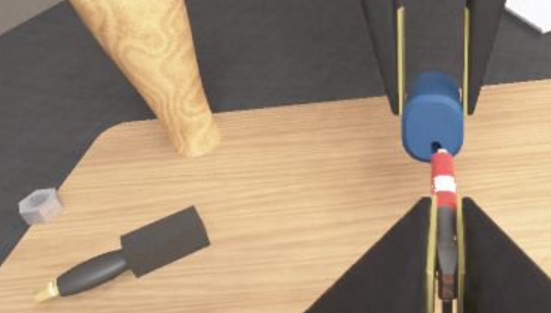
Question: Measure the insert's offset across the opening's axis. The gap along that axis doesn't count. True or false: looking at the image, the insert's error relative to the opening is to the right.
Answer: True
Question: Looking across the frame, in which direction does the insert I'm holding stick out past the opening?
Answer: To the right.
